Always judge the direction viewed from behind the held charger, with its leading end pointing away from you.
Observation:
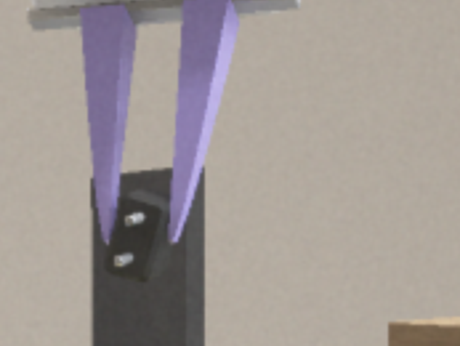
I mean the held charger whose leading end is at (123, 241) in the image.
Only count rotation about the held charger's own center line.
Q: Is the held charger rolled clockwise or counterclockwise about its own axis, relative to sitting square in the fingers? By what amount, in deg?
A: counterclockwise, 18 degrees

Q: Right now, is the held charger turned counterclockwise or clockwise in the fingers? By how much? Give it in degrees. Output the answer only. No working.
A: counterclockwise, 18 degrees
